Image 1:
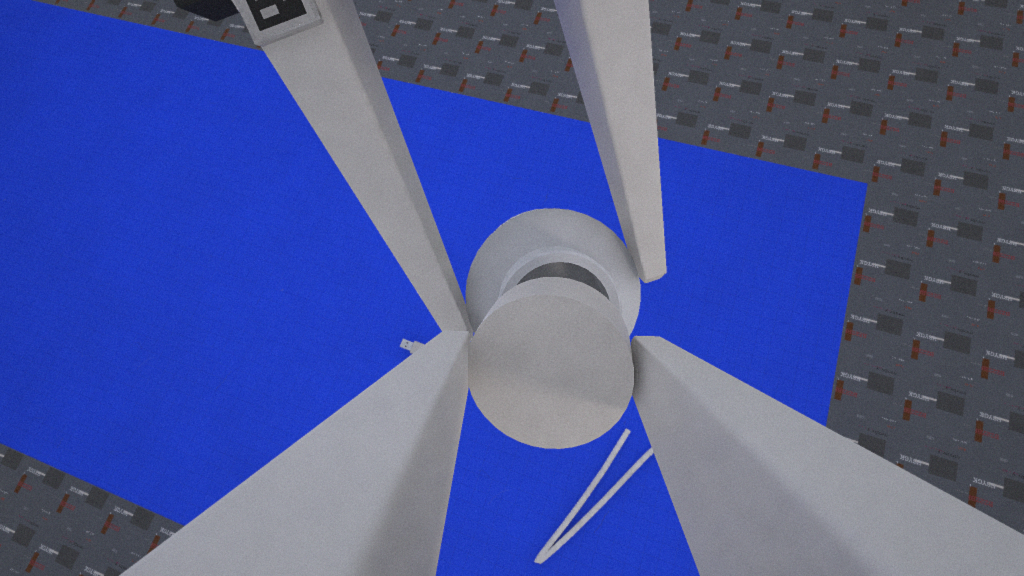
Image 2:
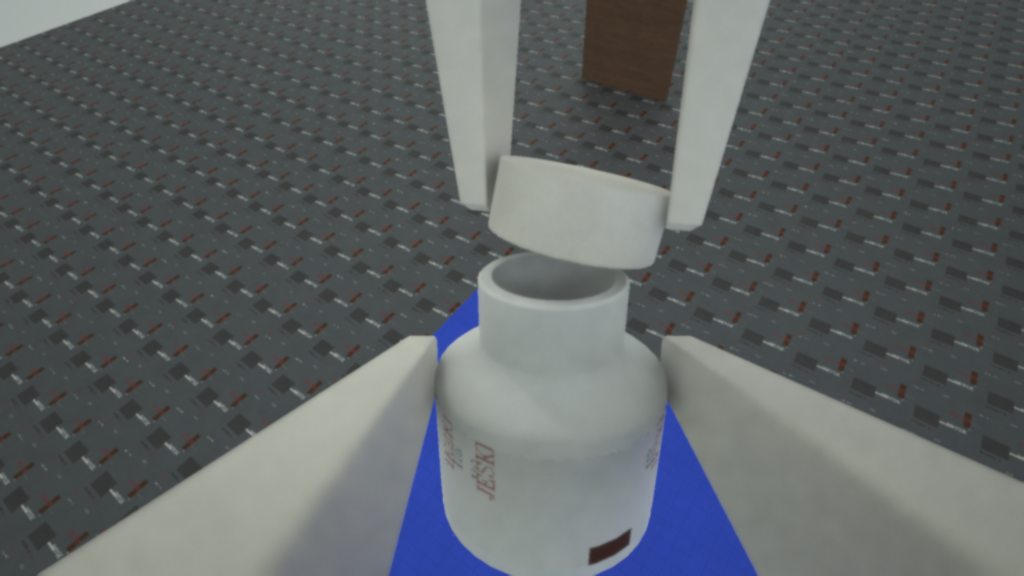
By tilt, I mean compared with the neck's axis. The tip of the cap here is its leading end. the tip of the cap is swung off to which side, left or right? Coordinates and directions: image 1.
right
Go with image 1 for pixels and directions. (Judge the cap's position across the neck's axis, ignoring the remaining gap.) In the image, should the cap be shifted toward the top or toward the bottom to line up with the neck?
Toward the top
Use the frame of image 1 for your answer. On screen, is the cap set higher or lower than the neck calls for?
lower
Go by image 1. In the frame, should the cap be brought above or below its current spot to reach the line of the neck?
Above
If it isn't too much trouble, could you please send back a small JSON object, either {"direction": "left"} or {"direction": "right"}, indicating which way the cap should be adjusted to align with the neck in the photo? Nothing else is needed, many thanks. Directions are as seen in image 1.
{"direction": "right"}
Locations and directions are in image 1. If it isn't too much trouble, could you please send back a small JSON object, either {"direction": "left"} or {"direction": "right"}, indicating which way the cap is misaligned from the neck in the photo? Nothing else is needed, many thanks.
{"direction": "left"}
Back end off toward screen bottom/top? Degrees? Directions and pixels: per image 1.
Toward screen bottom, 8°
